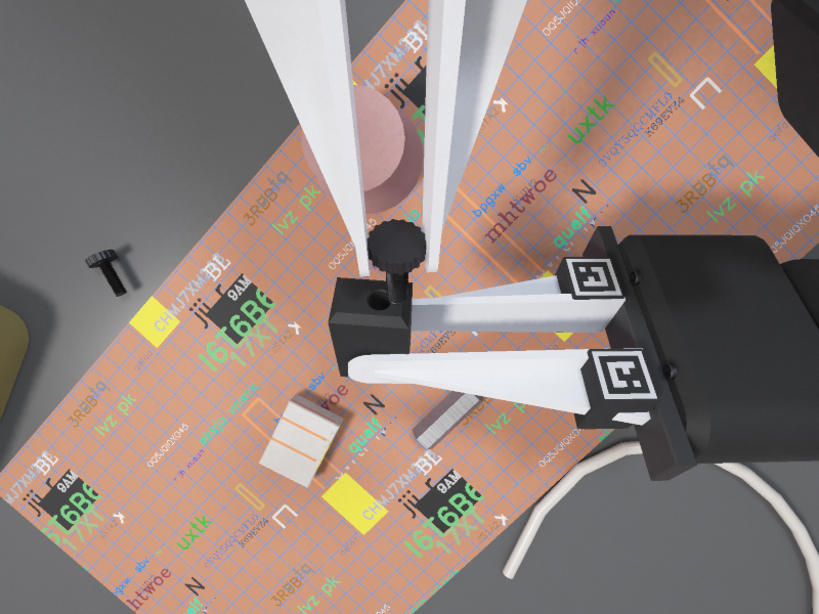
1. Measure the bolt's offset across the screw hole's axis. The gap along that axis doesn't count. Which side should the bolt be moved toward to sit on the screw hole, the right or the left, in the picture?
left
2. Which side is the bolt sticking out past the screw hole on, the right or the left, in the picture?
right
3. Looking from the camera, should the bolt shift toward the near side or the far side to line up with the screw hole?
Near side
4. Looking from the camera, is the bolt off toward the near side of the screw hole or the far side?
Far side
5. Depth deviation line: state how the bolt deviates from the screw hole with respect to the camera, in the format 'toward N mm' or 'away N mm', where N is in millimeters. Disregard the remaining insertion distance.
away 0.9 mm
